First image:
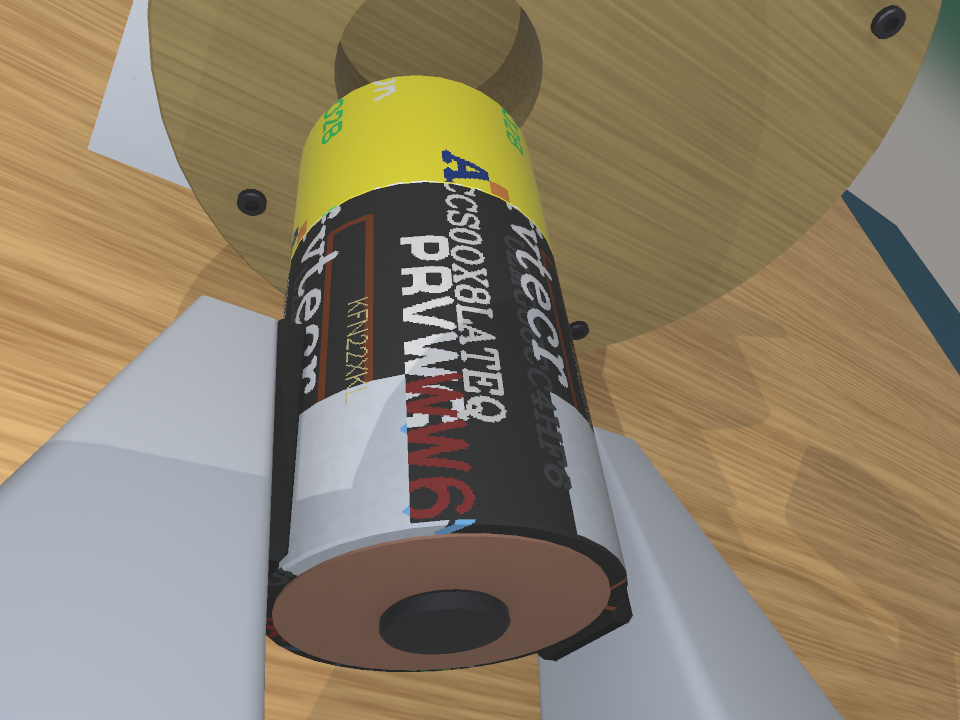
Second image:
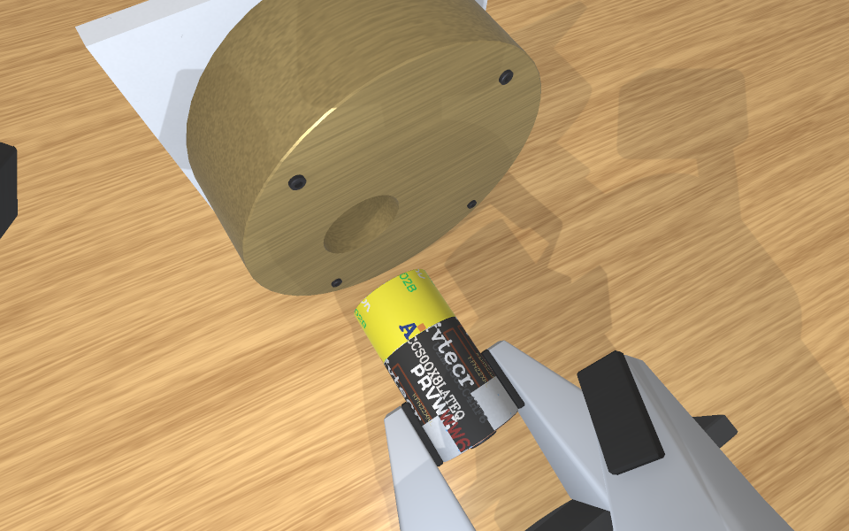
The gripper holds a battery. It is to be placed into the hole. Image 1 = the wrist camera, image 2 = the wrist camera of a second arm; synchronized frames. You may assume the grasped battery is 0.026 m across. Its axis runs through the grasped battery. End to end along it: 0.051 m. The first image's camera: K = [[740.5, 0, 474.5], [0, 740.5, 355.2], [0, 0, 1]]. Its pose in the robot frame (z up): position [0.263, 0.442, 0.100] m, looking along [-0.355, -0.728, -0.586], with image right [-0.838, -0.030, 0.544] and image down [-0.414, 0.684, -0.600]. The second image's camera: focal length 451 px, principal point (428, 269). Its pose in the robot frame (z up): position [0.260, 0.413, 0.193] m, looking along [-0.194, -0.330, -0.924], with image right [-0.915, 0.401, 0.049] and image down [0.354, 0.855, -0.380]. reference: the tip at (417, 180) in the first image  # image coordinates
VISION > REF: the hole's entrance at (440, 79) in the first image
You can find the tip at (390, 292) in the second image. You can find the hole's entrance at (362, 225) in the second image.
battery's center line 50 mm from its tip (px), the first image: (444, 614)
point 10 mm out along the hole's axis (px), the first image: (447, 119)
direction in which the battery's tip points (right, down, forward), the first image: [-0.09, -0.76, 0.64]
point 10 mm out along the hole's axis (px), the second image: (378, 248)
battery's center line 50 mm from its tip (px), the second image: (481, 436)
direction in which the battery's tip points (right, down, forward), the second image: [-0.54, -0.80, 0.27]
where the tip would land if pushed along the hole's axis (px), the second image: (350, 234)
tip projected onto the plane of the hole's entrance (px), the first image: (404, 74)

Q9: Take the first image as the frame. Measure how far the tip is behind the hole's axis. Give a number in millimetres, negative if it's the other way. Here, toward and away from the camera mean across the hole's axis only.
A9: -1.5

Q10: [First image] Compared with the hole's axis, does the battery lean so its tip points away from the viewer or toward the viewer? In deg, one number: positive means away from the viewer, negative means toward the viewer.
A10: -1

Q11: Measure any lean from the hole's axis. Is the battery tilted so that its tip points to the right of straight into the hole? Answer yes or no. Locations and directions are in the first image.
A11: yes
